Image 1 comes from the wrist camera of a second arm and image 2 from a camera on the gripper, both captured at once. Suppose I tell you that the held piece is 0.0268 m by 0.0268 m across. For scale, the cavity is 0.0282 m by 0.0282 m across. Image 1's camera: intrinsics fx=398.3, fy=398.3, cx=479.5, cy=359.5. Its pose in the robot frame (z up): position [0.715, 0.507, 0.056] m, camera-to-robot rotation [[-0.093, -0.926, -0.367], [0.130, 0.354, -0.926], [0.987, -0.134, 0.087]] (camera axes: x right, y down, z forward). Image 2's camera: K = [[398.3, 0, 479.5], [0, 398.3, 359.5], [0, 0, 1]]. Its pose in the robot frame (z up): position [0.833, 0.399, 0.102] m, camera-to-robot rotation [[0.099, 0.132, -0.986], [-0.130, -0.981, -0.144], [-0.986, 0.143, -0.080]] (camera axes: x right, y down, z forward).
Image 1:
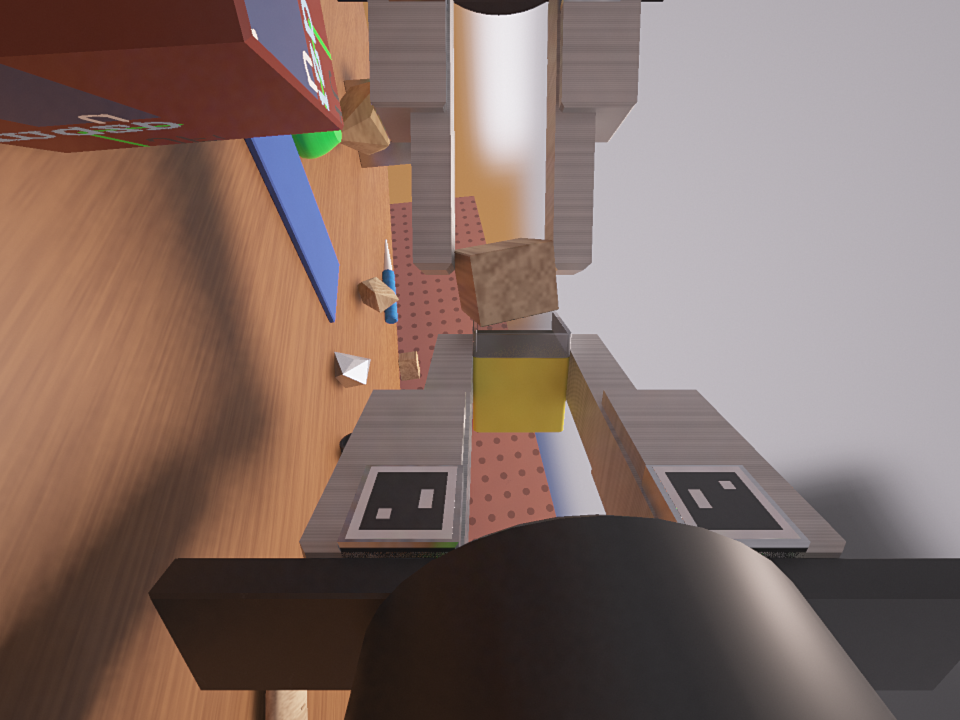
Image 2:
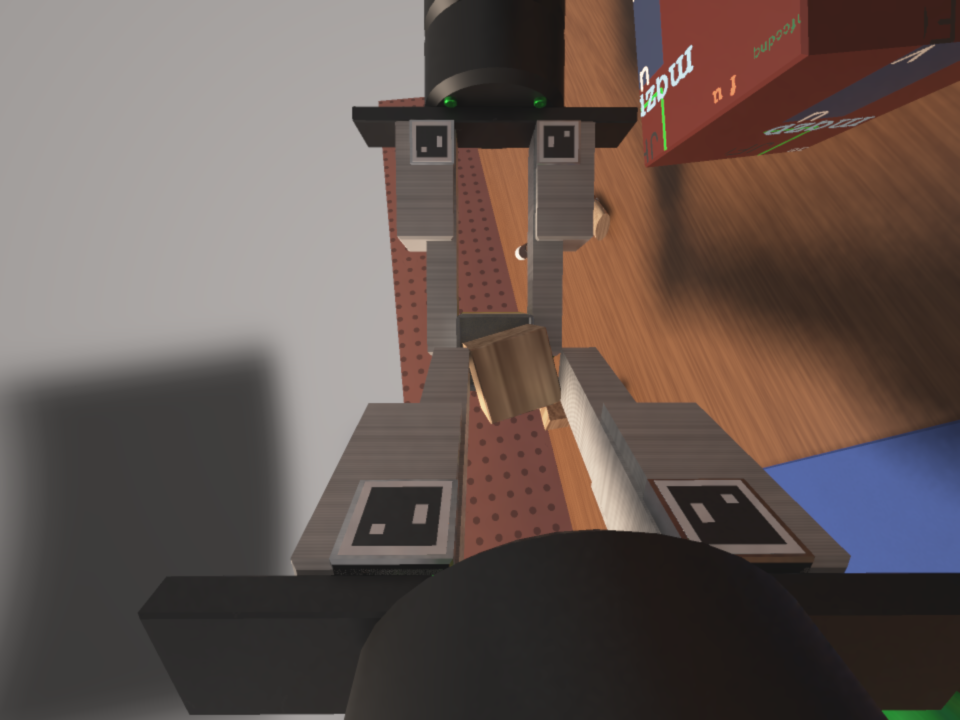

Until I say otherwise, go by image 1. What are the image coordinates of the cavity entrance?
[518, 321]

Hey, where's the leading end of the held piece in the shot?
[507, 310]

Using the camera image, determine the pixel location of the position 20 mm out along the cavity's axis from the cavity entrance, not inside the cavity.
[520, 261]

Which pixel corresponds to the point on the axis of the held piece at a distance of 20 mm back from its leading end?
[499, 252]

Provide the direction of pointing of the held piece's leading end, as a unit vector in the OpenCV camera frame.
[0.15, 0.92, 0.35]

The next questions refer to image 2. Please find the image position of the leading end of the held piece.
[504, 365]

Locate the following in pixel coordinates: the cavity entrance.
[495, 353]

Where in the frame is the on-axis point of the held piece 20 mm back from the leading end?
[516, 375]

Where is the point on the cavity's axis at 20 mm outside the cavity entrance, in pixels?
[497, 360]

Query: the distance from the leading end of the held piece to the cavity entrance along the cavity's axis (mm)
3 mm

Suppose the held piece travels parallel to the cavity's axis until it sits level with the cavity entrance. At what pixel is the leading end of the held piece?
[503, 364]

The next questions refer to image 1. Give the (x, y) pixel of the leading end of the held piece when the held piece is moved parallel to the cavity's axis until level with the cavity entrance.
[506, 317]

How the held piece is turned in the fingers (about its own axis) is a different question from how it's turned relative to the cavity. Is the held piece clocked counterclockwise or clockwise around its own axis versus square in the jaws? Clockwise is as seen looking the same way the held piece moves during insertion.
Counterclockwise

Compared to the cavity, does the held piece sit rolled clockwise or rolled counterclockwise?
Counterclockwise

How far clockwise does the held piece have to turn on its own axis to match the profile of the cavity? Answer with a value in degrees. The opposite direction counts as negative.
16

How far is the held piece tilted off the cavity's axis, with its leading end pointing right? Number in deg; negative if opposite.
9

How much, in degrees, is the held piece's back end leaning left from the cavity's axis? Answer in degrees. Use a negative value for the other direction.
9

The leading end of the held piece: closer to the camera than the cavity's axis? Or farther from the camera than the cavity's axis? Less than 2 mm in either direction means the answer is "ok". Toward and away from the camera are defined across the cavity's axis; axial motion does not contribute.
Farther

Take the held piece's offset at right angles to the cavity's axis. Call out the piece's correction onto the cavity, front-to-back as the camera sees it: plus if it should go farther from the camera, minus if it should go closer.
-4 mm

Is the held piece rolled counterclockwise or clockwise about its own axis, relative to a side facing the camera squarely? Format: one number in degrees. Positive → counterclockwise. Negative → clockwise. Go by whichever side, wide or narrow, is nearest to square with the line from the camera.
18

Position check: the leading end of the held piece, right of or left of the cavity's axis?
Left
